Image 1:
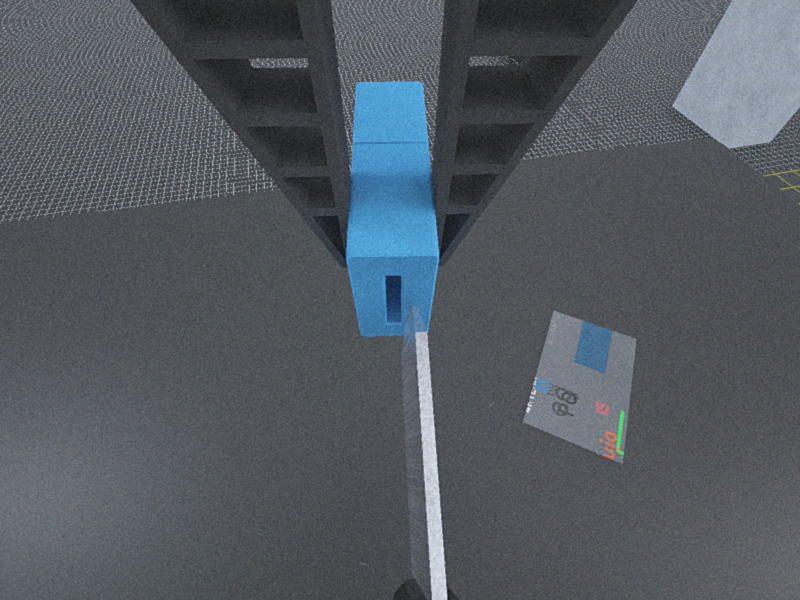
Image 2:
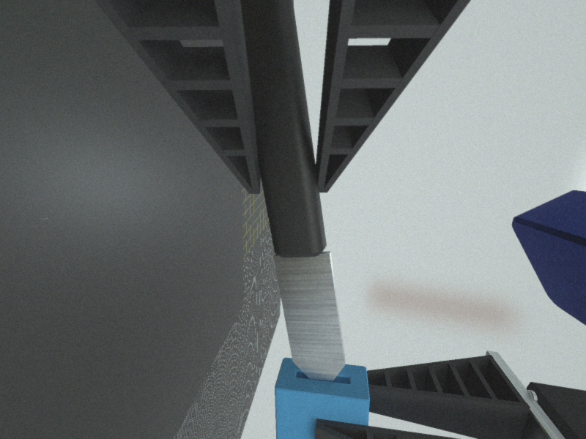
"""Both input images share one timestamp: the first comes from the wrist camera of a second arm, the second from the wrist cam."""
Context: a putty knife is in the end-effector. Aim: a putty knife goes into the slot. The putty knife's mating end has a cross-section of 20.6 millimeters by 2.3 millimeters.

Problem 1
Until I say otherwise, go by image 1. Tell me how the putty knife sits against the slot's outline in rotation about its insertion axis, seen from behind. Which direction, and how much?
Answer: Clockwise, 7 degrees
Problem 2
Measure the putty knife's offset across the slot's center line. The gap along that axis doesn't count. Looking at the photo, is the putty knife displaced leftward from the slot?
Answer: No
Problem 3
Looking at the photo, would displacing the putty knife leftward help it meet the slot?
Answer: Yes
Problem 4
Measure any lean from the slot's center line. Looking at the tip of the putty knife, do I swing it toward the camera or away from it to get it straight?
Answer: Away
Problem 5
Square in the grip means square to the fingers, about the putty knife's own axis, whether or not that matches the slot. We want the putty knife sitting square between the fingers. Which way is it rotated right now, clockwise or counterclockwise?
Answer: Right now it's rotated clockwise, by 18°.
